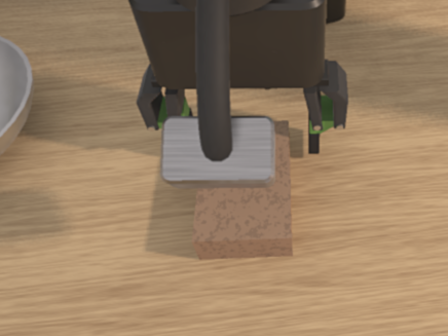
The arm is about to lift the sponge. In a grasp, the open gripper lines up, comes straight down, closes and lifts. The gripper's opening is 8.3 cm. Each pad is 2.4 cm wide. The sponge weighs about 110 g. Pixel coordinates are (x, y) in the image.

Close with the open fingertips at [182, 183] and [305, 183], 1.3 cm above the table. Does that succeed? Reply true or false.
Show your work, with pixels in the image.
Way in: clear.
The fingers overlap it by 1.3 cm from their tips.
Width at the pads: 5.9 cm
Once gripped, the pads press on it head-on.
Weight: about 110 g
Center of mass: [246, 186], 0.3 cm horizontally from the middle of where it's gripped
The pads can hold that.
Answer: true
